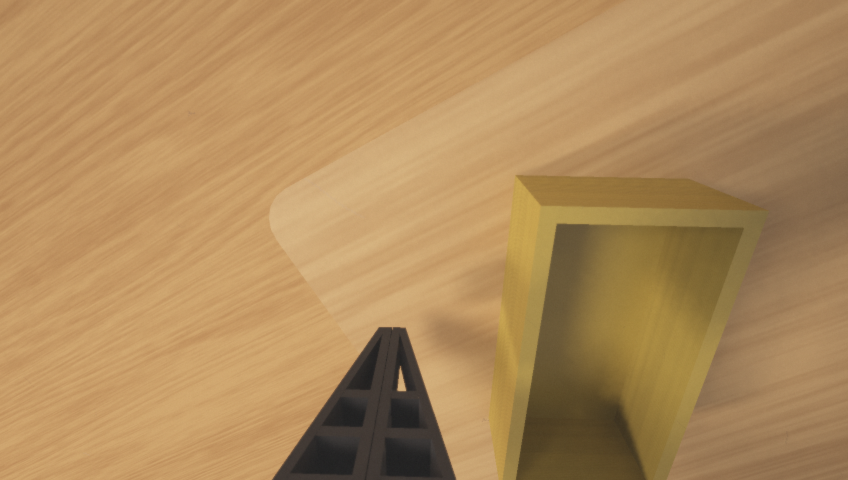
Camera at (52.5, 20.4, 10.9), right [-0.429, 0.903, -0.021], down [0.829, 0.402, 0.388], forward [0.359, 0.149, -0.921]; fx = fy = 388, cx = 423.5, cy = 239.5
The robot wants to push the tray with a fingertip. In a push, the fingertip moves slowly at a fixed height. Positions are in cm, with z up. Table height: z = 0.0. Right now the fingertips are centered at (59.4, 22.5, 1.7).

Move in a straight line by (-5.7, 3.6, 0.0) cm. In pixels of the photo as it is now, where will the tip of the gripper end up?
(612, 229)

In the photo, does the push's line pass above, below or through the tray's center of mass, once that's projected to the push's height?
Above it

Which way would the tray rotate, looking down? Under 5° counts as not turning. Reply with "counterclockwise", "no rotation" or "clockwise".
clockwise
